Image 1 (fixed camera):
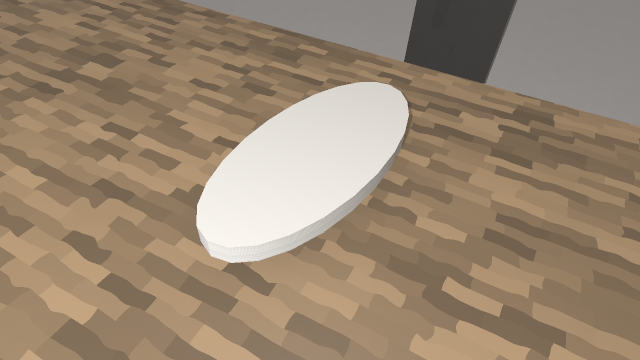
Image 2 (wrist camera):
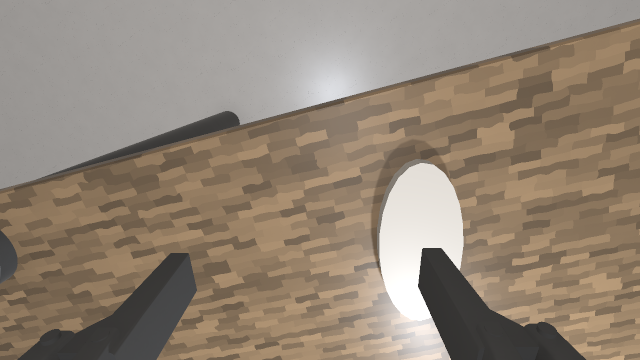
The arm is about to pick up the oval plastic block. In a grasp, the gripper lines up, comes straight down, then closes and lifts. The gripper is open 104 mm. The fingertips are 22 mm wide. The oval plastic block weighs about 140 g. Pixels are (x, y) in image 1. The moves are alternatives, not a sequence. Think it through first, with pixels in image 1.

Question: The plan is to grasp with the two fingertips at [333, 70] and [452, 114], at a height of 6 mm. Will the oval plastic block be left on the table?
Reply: Way in: clear.
The fingers overlap it by 7 mm from their tips.
They meet a corner or a slope.
That's too steep for friction to hold.
Answer: Yes

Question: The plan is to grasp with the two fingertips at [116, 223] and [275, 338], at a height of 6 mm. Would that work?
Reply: Way in: clear.
Between the pads: nothing. They close 5 mm to the side of it.
Answer: No

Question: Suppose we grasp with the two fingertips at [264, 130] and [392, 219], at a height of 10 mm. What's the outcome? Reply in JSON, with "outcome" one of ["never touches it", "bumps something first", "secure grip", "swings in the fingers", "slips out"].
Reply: Way in: a finger hits the oval plastic block at [276, 121].
Answer: {"outcome": "bumps something first"}

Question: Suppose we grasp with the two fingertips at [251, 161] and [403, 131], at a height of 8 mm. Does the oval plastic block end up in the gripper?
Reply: Way in: a finger hits the oval plastic block at [397, 116].
Answer: No
